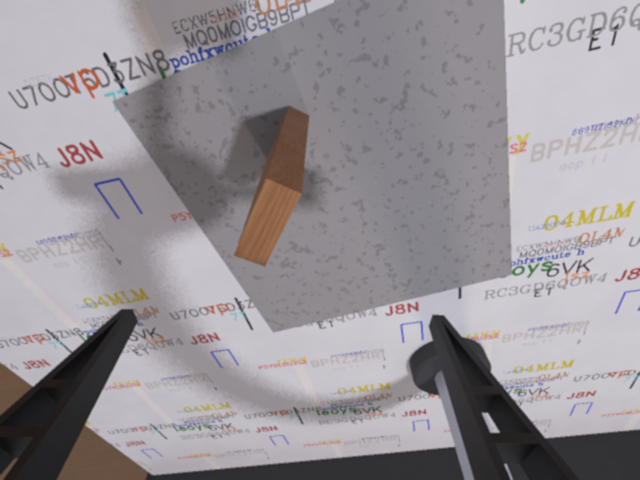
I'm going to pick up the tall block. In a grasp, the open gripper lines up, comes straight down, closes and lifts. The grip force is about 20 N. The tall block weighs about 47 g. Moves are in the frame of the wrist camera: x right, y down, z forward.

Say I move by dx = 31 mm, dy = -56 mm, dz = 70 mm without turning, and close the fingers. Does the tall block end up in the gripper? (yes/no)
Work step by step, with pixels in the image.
Open fingertips: (263, 184) and (442, 188)
Their height above the table: 73 mm
Way in: a finger hits the tall block at (245, 234).
Answer: no

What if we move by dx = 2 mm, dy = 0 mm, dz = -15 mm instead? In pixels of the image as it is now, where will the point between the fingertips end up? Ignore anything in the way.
(285, 329)

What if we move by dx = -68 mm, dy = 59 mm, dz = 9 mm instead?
(100, 473)

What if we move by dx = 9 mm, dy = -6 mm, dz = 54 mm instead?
(313, 280)

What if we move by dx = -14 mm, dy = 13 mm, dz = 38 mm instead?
(261, 326)

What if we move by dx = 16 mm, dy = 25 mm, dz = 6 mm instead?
(331, 384)

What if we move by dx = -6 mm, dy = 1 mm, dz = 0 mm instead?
(266, 321)

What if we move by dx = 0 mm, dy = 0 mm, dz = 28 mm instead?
(291, 301)

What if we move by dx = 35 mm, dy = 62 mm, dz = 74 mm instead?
(359, 396)
